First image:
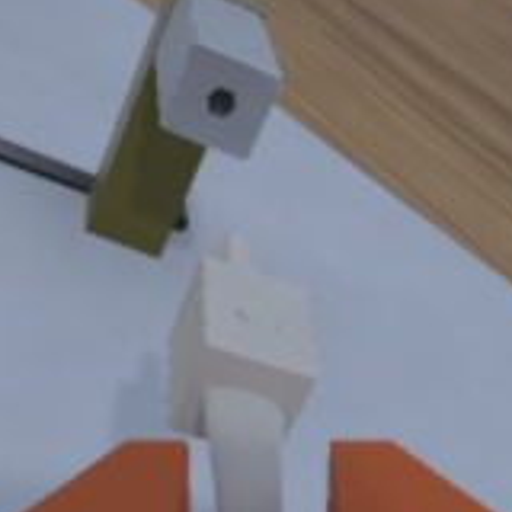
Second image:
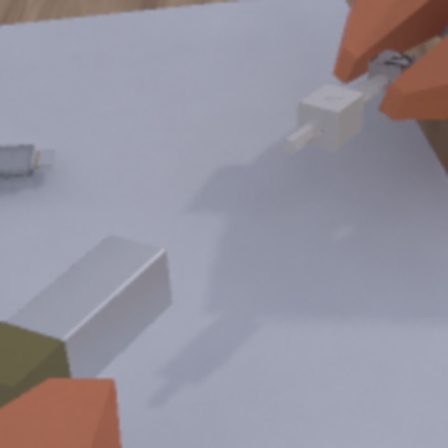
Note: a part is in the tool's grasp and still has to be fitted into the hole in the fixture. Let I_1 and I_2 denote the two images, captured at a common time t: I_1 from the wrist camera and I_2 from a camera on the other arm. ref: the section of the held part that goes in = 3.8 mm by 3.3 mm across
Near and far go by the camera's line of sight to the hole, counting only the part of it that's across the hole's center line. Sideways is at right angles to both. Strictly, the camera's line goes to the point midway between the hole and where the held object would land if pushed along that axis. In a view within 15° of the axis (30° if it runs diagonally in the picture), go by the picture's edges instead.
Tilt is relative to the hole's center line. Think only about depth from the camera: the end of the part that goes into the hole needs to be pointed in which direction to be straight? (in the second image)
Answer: Away from the camera

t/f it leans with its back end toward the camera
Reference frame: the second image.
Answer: false

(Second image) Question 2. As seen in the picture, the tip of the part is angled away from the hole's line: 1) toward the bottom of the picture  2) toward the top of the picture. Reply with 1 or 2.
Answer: 2

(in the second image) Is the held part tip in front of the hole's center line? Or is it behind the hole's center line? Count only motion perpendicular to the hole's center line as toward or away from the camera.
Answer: In front

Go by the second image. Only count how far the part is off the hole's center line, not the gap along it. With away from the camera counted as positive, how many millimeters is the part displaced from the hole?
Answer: -3.3 mm
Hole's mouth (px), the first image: (221, 102)
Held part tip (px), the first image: (232, 249)
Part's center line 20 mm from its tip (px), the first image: (239, 356)
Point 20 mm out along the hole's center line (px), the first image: (232, 152)
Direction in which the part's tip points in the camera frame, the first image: [-0.05, -0.64, 0.76]
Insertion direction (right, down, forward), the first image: [-0.09, -0.59, 0.81]
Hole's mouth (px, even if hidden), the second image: (141, 269)
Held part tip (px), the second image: (289, 147)
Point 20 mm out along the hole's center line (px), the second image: (194, 222)
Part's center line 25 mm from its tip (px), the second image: (339, 110)
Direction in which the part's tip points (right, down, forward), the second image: [-0.48, 0.52, -0.71]
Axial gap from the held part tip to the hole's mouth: 5.56 cm
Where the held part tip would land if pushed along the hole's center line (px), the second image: (155, 268)
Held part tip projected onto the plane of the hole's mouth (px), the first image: (202, 84)

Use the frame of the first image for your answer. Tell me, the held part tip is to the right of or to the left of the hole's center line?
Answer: Left
